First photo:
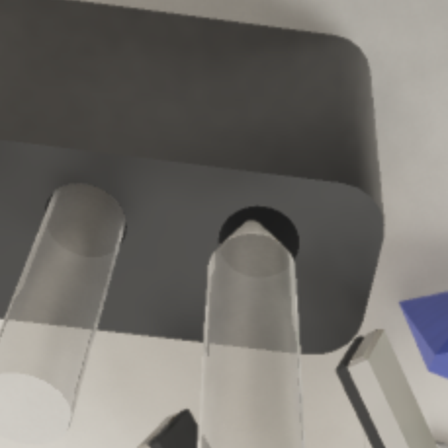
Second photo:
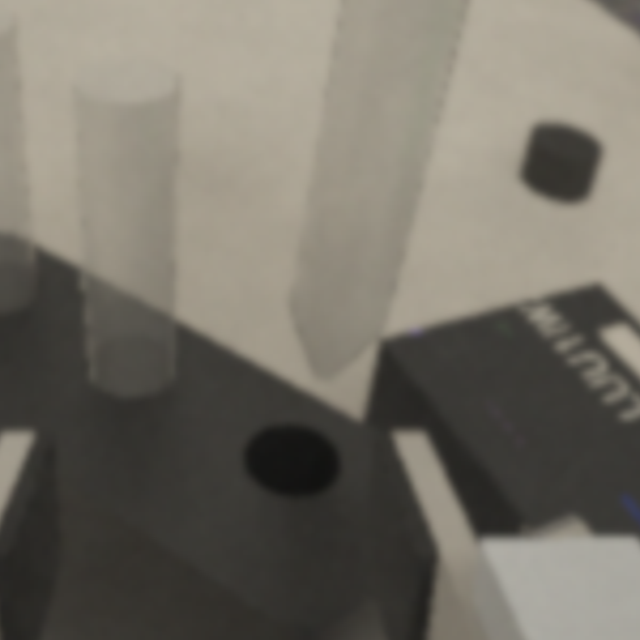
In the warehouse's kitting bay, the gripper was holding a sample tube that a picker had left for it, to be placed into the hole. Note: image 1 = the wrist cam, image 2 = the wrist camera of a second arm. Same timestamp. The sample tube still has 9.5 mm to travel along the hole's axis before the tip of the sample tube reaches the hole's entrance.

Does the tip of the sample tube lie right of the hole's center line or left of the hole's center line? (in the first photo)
Left
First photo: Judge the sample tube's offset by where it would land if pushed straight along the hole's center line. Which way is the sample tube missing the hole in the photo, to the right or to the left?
It's missing it to the left.
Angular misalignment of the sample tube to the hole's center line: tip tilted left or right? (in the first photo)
Left
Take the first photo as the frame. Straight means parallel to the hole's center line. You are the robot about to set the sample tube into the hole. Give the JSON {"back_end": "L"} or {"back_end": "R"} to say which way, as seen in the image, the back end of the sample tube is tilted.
{"back_end": "R"}
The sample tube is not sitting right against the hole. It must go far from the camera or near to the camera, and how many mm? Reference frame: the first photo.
Far from the camera, by 8.1 mm.
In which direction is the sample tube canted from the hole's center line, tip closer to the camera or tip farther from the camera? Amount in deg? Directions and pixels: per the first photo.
0°
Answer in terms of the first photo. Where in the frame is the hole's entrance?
(258, 243)
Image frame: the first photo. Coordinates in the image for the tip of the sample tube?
(251, 230)
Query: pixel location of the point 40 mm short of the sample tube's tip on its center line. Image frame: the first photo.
(251, 404)
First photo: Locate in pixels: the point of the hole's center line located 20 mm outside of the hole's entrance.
(253, 314)
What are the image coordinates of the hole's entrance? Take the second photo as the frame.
(292, 459)
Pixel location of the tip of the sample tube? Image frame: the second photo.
(323, 373)
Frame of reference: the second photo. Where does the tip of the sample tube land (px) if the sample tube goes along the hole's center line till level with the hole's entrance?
(315, 422)
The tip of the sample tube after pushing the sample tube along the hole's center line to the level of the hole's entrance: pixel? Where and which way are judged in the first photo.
(254, 198)
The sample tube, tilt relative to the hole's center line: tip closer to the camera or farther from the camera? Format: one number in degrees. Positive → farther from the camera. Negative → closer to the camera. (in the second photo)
+1
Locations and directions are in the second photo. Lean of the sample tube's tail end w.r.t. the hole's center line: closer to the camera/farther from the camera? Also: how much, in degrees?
Closer, 1°
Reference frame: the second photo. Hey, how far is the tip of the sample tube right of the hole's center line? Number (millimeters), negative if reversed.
+2.4
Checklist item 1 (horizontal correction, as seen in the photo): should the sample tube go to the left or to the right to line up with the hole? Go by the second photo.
Left
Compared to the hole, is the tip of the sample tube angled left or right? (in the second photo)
Left.
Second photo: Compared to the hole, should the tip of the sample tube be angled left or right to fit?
Right.
